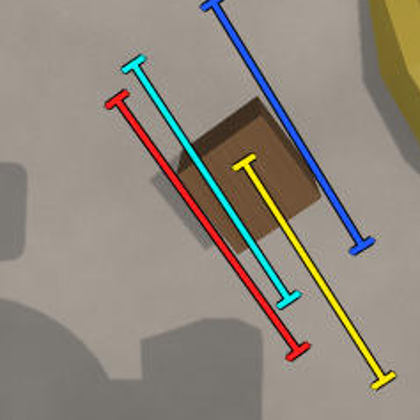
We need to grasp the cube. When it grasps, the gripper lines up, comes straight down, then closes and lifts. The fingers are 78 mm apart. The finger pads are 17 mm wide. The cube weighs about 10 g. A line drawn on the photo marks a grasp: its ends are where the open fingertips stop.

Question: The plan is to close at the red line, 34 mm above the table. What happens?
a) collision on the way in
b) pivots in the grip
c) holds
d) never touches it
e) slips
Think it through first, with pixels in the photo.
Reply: Open fingertips: (116, 99) and (298, 351)
Way in: clear.
Between the pads: nothing. They close 8 mm short of it.
Answer: d
